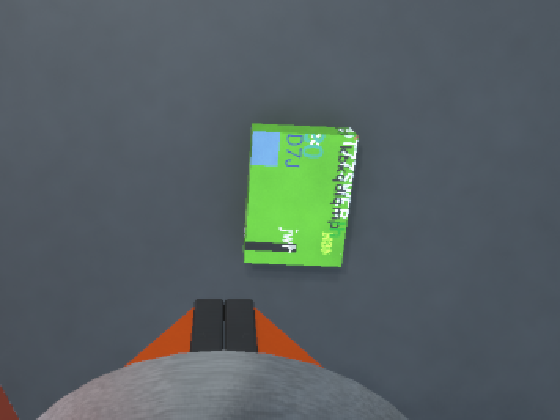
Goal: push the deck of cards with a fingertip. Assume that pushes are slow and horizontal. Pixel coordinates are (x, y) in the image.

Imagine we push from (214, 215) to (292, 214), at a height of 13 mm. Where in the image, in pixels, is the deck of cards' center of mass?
(296, 196)

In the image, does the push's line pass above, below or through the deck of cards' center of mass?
Below it

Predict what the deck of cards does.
It slides, and turns counterclockwise by about 15° (seen from above).
